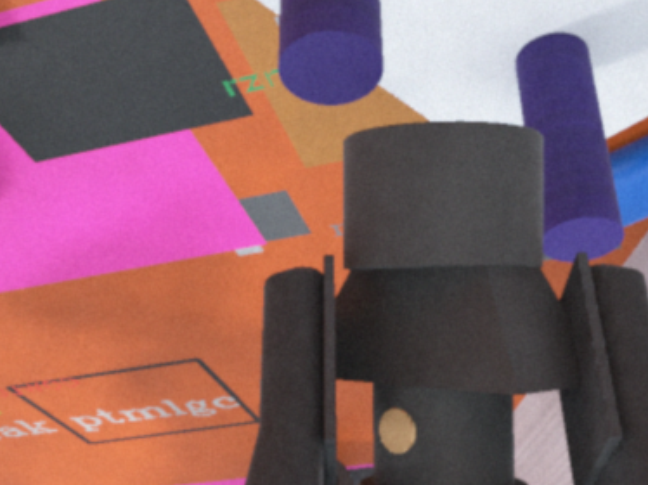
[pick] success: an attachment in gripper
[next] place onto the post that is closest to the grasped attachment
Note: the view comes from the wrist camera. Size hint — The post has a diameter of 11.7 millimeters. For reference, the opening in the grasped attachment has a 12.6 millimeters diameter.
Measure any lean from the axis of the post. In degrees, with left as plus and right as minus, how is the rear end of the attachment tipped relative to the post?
+2°
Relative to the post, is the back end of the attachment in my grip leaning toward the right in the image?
No
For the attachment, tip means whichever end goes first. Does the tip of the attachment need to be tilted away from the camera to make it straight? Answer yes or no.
yes
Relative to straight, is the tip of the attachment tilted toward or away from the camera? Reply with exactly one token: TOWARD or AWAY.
TOWARD
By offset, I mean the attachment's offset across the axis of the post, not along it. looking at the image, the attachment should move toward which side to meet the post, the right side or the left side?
the left side
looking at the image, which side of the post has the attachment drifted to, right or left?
right
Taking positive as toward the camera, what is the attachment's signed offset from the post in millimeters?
-2 mm
